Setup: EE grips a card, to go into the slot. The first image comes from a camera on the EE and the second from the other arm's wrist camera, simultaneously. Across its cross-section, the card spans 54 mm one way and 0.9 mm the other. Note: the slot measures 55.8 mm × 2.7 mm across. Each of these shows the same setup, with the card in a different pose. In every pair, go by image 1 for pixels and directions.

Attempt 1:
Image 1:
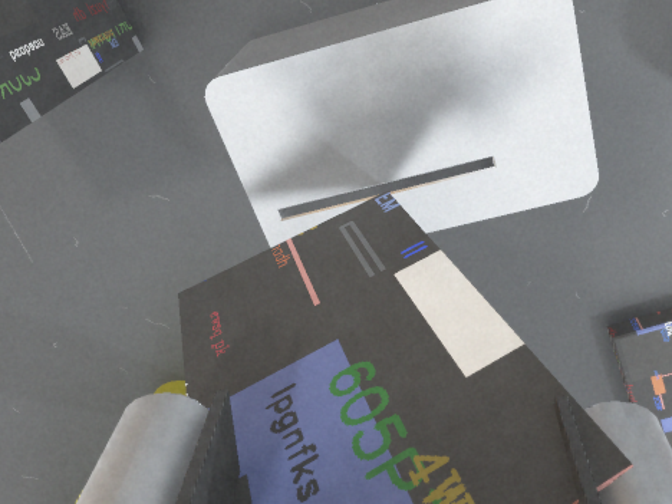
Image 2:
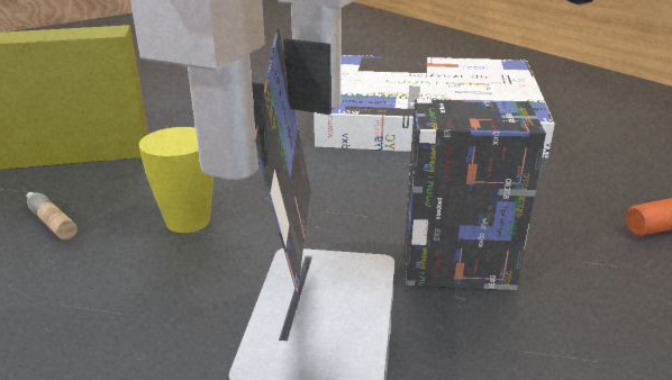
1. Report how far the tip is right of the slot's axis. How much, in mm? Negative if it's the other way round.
-20.7
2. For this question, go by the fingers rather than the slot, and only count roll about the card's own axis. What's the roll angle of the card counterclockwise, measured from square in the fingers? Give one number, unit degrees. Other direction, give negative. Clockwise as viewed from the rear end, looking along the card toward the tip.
20
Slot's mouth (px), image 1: (383, 189)
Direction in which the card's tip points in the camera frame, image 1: [-0.36, -0.36, 0.86]
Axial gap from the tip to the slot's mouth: 11.9 mm

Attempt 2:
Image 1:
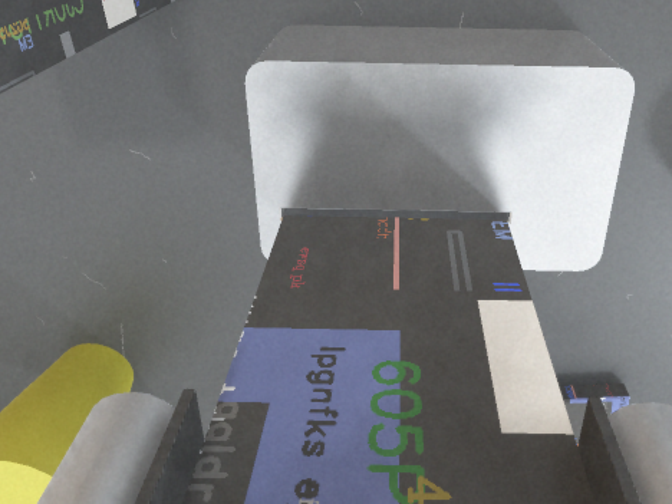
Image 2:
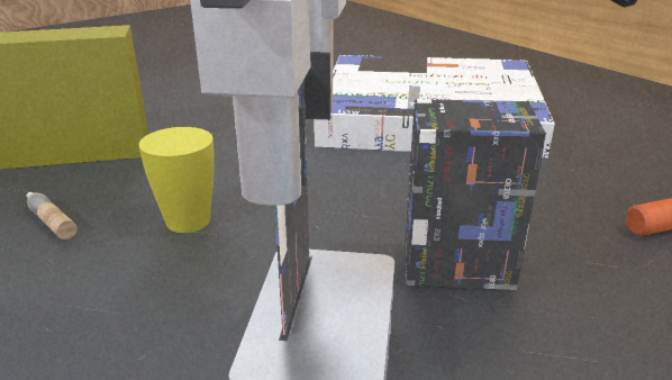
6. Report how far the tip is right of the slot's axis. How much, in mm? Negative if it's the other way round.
0.0
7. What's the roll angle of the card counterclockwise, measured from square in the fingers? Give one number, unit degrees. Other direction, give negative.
0
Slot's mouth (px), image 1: (395, 215)
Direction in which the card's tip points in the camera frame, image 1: [0.01, -0.44, 0.90]
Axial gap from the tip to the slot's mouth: 1.4 mm

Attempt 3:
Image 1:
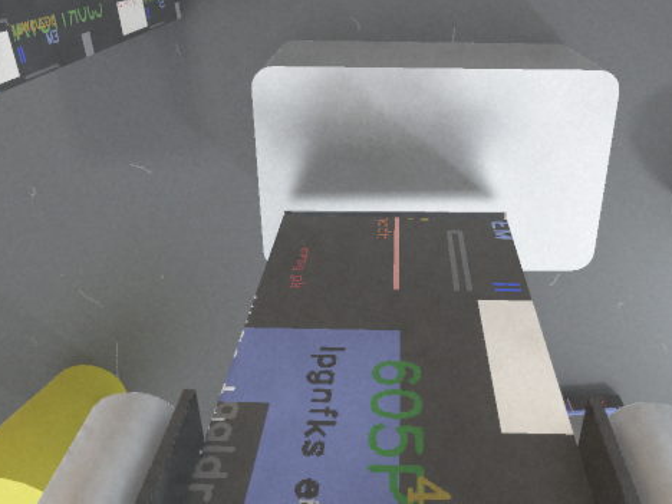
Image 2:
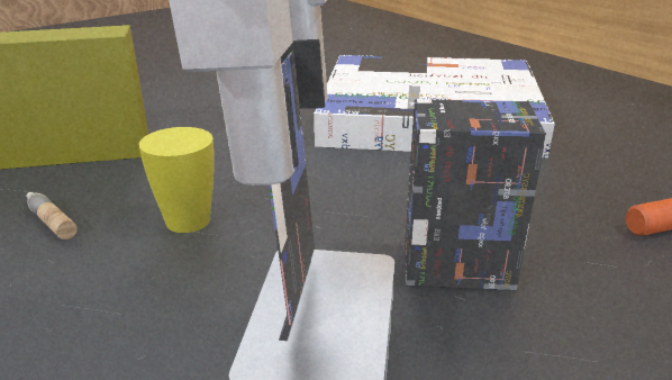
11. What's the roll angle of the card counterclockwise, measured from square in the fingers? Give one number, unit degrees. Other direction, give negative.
0
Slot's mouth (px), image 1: (394, 217)
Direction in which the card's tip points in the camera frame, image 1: [0.01, -0.44, 0.90]
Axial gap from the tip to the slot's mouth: 5.7 mm

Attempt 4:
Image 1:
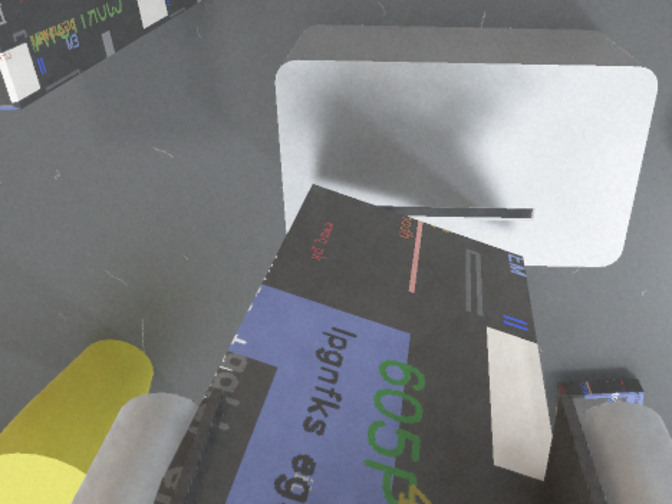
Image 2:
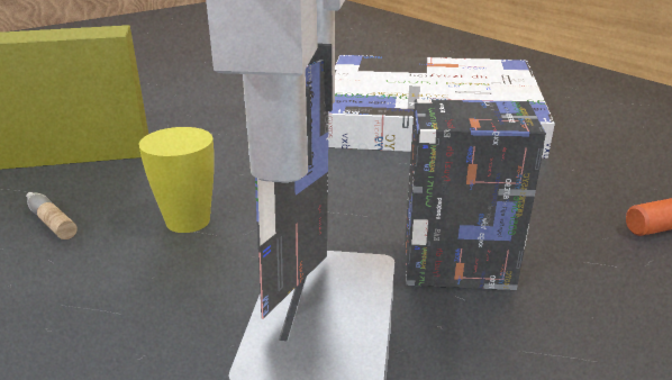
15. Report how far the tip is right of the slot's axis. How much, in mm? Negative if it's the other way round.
-0.5
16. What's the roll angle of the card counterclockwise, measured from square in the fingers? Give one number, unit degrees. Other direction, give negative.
-18
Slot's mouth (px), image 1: (420, 212)
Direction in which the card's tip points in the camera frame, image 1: [0.10, -0.43, 0.90]
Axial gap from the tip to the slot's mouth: 4.2 mm

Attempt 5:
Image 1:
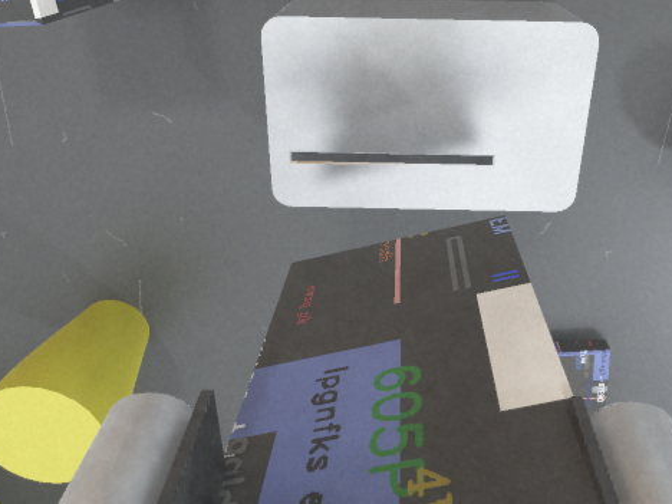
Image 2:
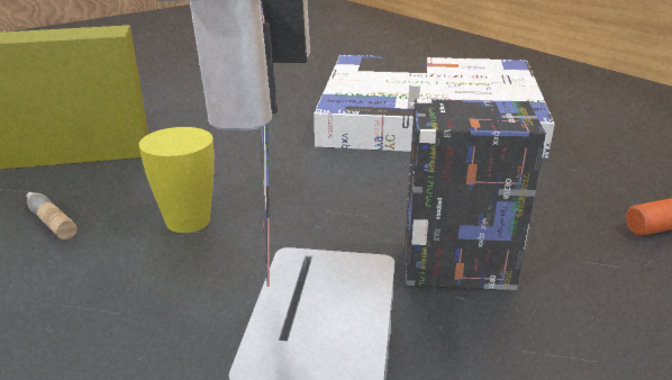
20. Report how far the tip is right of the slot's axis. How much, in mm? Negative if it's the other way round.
2.0
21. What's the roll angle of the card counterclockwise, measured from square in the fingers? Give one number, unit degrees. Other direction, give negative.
15
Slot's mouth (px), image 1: (391, 159)
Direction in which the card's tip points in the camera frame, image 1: [0.01, -0.35, 0.94]
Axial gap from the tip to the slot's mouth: 24.4 mm
